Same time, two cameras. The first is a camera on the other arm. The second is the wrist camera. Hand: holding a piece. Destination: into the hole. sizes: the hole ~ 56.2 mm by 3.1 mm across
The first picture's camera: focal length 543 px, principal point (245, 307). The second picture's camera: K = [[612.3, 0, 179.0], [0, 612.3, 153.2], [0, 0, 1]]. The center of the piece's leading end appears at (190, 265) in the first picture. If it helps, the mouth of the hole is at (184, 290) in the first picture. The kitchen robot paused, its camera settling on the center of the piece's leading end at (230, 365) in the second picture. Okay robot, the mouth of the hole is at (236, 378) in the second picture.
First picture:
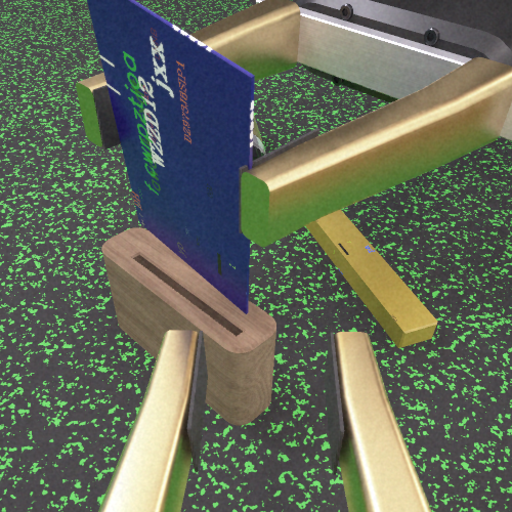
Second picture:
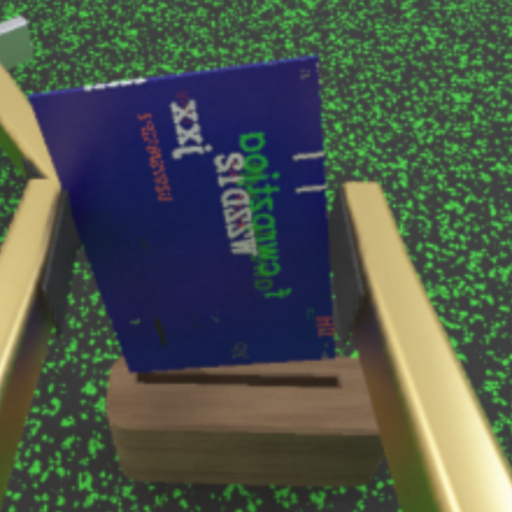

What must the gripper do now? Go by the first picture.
Swing the piece's top 13 deg further from the camera, pivoting on its tip. Shift the piece 0.0030 m to the left. Then guide it straight in.
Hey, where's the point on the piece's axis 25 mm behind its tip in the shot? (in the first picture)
(184, 216)
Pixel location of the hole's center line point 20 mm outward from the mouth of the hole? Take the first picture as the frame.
(180, 246)
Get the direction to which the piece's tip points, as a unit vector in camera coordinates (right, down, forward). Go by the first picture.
[-0.01, 0.53, 0.85]
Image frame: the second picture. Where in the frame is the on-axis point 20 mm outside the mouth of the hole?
(240, 343)
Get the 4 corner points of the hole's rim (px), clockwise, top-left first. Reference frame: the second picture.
(136, 371), (338, 375), (339, 386), (135, 382)
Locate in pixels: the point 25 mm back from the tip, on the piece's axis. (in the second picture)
(216, 300)
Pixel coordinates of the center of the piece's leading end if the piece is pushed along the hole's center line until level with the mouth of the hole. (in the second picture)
(228, 385)
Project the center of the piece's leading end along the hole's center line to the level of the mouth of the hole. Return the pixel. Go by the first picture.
(192, 291)
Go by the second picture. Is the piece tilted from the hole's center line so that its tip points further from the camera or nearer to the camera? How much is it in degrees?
8 deg nearer
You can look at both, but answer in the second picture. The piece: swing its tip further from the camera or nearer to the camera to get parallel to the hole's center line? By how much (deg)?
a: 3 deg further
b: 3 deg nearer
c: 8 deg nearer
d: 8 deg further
d
